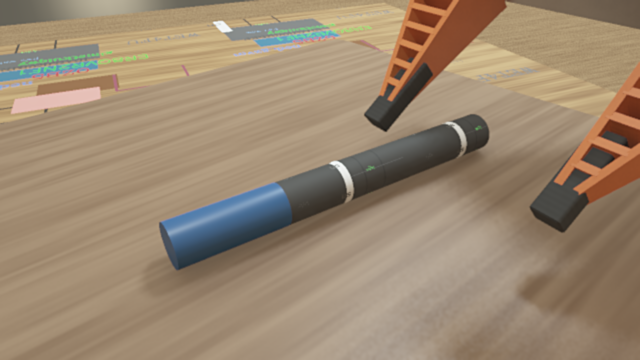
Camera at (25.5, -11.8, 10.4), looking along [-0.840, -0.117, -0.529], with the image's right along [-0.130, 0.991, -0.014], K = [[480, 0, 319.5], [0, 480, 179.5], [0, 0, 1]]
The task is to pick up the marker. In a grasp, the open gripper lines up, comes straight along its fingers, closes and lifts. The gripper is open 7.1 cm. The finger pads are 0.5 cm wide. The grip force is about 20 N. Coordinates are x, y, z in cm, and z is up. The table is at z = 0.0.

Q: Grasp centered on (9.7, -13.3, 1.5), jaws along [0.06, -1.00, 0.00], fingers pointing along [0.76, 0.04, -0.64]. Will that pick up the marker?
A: No
